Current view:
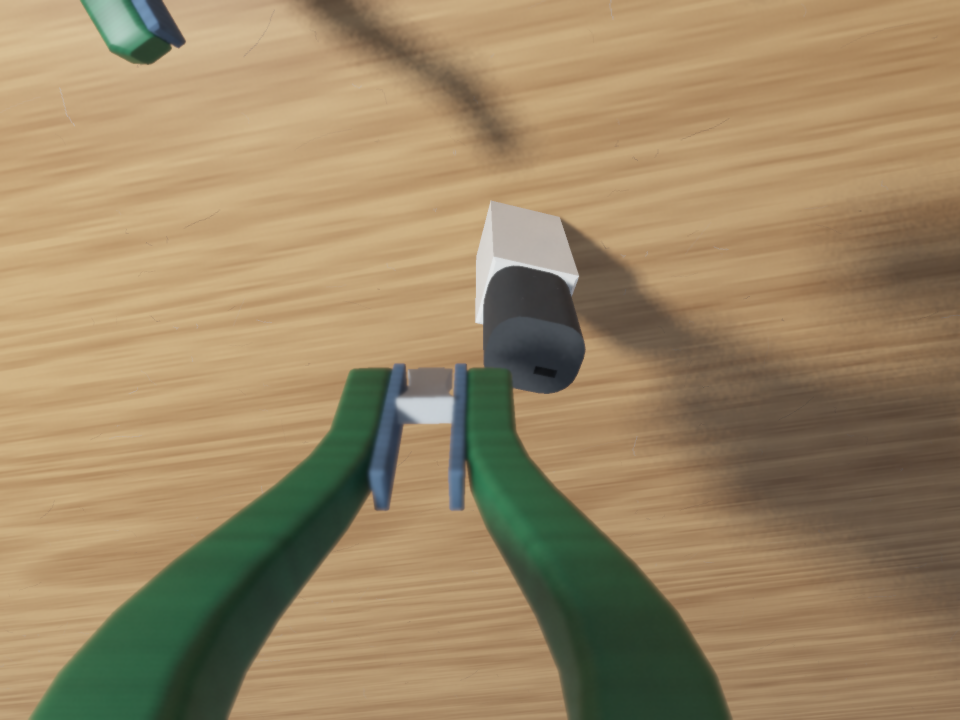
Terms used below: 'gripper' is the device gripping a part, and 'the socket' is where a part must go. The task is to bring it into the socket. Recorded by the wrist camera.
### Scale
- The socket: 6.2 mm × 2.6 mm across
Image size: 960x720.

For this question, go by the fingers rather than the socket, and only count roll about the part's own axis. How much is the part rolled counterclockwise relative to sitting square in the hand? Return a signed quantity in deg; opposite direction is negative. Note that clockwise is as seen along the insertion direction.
+1
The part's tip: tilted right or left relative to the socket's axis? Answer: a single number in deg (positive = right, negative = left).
-4
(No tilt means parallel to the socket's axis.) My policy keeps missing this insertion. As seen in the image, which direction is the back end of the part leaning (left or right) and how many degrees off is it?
Right, 4 degrees
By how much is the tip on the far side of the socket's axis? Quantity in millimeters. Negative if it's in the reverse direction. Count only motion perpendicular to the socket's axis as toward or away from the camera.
-20
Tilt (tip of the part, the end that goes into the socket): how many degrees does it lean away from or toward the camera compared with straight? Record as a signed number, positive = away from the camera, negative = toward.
23°
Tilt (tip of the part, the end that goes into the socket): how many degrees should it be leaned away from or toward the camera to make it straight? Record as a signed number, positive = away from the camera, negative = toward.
-23°
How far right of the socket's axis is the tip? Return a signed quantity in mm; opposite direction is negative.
-28
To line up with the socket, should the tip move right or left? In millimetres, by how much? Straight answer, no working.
right, 28 mm
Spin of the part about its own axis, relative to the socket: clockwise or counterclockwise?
counterclockwise
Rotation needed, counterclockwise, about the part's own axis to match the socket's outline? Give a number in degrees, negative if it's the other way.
-14
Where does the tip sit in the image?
[431, 371]
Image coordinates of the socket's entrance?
[545, 372]
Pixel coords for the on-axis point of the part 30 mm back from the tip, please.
[426, 402]
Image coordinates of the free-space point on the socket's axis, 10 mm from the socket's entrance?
[548, 393]
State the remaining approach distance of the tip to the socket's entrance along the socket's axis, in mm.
28 mm
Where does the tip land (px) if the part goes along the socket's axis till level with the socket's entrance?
[438, 312]
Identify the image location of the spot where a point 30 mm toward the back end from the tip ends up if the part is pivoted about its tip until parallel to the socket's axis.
[419, 465]
